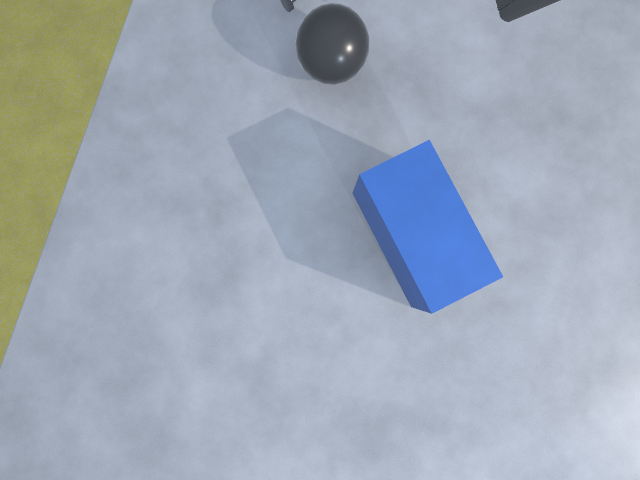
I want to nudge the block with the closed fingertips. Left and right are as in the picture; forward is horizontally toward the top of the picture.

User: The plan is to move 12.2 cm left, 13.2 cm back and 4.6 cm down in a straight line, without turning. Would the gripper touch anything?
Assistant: Yes.
